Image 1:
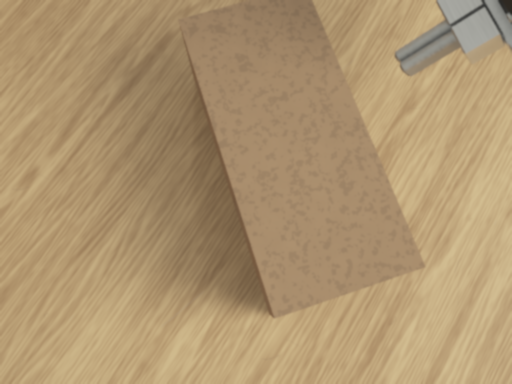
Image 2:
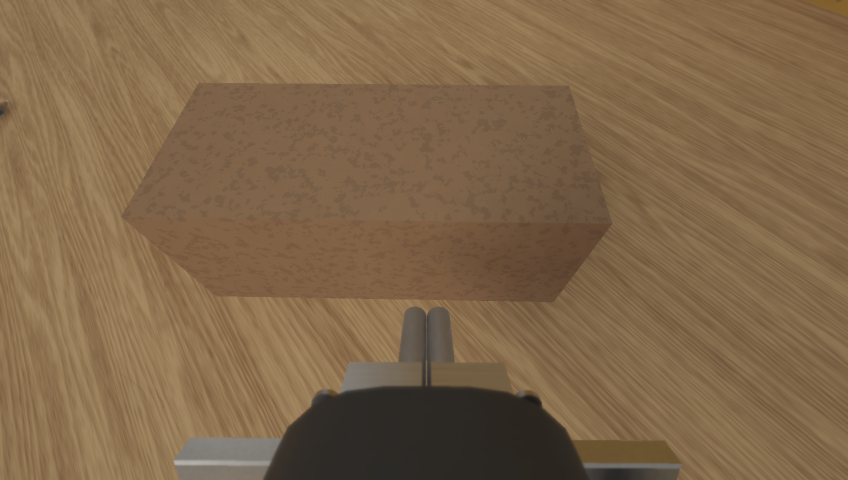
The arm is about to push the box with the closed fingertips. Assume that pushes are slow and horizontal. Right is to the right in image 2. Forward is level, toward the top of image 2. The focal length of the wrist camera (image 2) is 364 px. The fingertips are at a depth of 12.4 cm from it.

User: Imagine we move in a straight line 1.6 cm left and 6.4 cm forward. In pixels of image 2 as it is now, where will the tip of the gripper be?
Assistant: [389, 184]

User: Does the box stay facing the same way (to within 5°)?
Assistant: Yes
